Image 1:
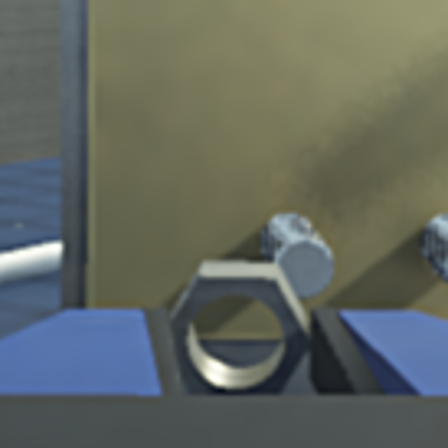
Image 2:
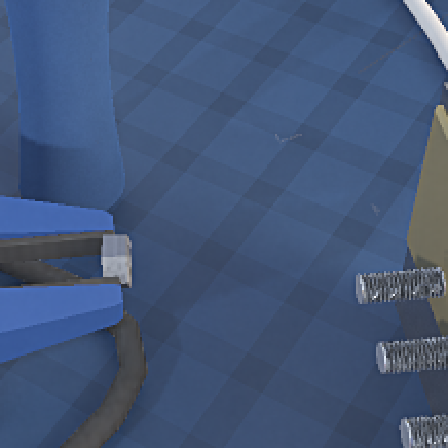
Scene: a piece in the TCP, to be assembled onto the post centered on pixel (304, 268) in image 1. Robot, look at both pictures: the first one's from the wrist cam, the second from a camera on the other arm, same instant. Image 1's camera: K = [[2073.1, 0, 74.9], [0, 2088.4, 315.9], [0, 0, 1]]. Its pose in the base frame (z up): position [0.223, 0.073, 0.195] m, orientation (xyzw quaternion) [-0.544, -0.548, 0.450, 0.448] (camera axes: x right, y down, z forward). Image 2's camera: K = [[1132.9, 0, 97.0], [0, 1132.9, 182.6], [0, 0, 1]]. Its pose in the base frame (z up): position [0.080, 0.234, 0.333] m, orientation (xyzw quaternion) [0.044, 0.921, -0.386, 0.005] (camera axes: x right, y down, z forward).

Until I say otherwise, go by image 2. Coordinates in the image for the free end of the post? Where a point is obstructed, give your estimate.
[358, 289]
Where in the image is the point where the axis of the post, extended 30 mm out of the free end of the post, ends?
[206, 303]
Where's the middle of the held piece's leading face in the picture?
[129, 261]
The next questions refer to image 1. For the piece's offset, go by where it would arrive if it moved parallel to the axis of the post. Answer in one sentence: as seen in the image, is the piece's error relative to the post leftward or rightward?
Its error is leftward.
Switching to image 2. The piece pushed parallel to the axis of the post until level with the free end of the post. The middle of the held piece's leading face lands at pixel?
[349, 242]
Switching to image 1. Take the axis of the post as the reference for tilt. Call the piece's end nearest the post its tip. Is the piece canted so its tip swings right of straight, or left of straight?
Right
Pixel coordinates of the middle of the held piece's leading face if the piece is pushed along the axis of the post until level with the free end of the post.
[206, 233]
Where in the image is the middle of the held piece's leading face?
[239, 324]
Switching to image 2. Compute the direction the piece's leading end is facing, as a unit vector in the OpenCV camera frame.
[1.00, -0.04, -0.09]
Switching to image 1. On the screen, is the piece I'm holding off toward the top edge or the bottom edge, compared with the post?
top
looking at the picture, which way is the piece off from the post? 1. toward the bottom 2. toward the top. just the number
2
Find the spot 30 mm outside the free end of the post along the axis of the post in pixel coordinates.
[341, 331]
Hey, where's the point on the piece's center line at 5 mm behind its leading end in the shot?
[235, 340]
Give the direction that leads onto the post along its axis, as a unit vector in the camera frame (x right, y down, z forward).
[0.01, -0.19, 0.98]
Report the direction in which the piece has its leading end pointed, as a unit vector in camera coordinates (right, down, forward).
[0.12, -0.24, 0.96]
